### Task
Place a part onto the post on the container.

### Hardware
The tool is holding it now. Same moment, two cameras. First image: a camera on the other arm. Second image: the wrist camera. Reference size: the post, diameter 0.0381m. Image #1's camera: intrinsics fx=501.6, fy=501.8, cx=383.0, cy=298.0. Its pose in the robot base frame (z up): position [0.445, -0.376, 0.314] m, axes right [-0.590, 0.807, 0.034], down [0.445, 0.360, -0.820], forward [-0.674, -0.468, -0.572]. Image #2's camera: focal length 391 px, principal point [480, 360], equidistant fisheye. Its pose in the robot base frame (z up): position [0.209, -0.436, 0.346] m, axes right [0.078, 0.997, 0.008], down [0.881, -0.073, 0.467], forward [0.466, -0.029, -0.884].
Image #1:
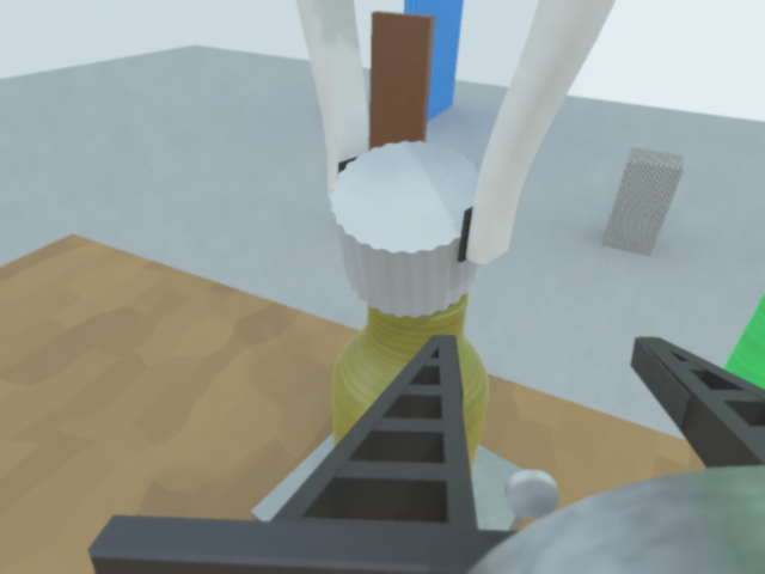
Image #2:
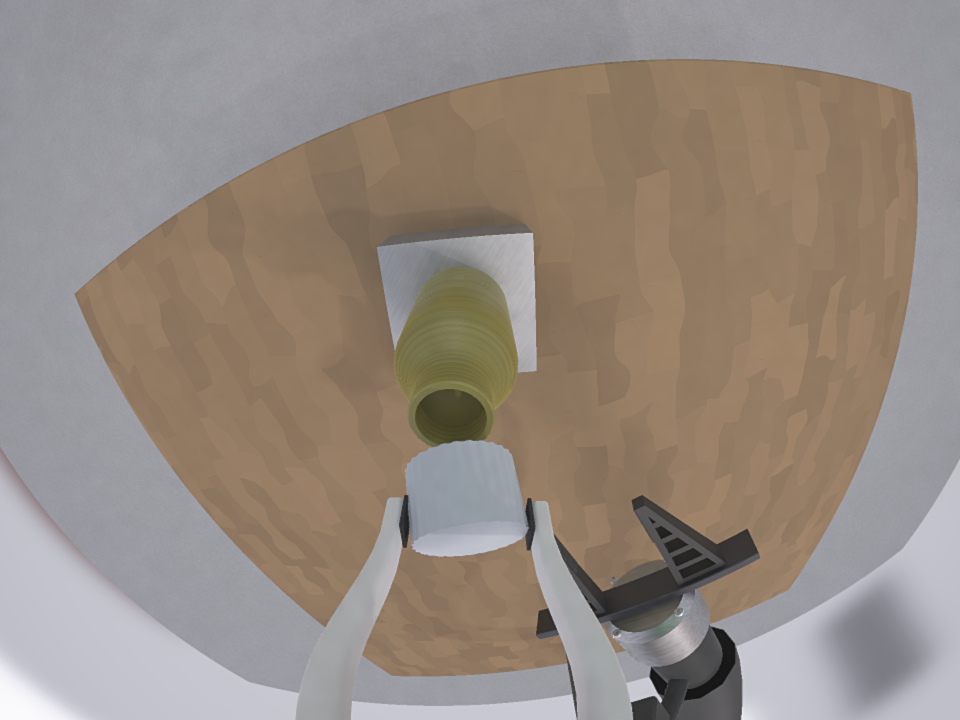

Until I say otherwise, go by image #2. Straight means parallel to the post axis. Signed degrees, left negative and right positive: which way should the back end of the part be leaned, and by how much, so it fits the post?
-11°
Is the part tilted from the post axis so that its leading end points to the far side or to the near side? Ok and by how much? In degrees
19° to the near side
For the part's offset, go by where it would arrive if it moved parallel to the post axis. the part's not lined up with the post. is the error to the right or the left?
to the right
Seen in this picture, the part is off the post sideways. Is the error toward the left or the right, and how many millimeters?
Toward the right, 5.0 mm
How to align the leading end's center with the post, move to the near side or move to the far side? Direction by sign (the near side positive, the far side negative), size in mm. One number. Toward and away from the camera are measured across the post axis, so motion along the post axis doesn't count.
+11.2
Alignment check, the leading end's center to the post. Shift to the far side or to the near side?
Near side
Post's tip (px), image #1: [418, 287]
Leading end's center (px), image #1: [410, 261]
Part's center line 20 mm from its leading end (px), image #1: [409, 220]
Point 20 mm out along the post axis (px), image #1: [422, 240]
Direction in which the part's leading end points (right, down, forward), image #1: [0.07, 0.56, 0.83]
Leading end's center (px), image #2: [459, 468]
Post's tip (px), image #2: [450, 419]
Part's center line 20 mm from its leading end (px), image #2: [466, 513]
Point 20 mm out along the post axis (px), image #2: [448, 449]
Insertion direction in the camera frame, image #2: [-0.01, -0.47, 0.88]
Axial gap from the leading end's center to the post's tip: 18.1 mm
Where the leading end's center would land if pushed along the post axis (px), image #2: [460, 440]
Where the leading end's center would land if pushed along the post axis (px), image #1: [407, 305]
